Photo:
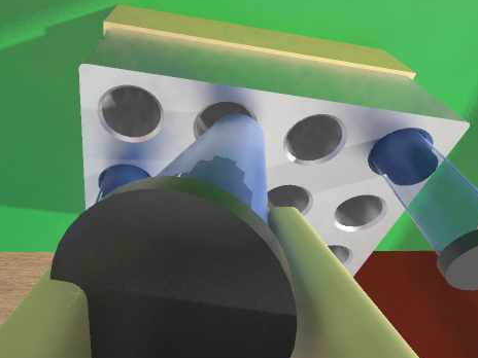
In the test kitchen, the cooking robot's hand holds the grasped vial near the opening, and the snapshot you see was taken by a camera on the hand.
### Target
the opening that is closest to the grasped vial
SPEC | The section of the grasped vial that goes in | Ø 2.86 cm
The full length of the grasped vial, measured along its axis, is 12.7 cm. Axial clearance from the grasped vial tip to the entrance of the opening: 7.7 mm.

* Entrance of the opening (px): [225, 128]
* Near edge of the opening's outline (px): [221, 103]
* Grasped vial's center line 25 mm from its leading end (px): [232, 151]
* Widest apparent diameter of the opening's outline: 57 px
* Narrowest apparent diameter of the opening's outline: 47 px
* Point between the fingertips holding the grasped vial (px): [196, 222]
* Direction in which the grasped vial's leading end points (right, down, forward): [0.19, -0.18, 0.96]
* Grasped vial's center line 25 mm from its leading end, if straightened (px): [242, 172]
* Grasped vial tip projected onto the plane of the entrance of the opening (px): [235, 132]

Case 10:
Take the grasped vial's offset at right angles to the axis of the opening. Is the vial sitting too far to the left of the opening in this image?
No

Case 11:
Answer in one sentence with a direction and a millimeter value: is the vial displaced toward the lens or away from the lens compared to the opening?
It is displaced 3.6 mm away from the lens.

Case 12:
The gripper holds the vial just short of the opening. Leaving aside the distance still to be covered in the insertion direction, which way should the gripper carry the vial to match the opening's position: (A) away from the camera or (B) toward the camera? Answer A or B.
B

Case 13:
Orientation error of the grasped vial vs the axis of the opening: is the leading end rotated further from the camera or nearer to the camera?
Further

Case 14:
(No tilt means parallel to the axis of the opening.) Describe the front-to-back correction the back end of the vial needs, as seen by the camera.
Leaning away from the camera
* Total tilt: 27 degrees
